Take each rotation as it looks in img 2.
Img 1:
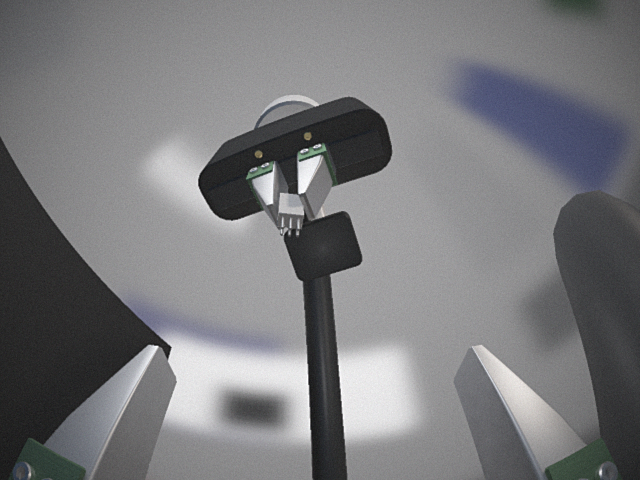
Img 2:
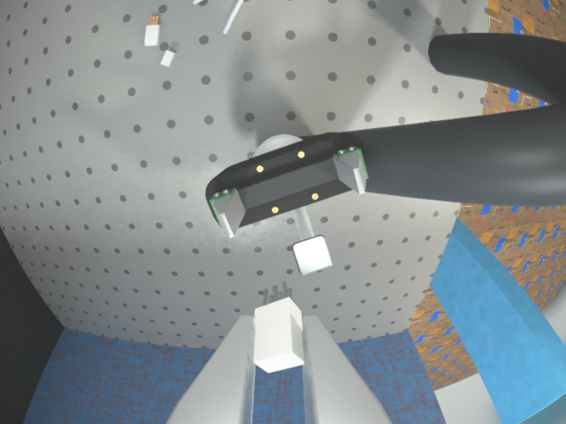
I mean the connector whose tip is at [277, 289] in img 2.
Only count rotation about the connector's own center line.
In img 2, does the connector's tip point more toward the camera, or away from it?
Away

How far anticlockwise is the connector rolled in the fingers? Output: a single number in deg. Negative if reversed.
29
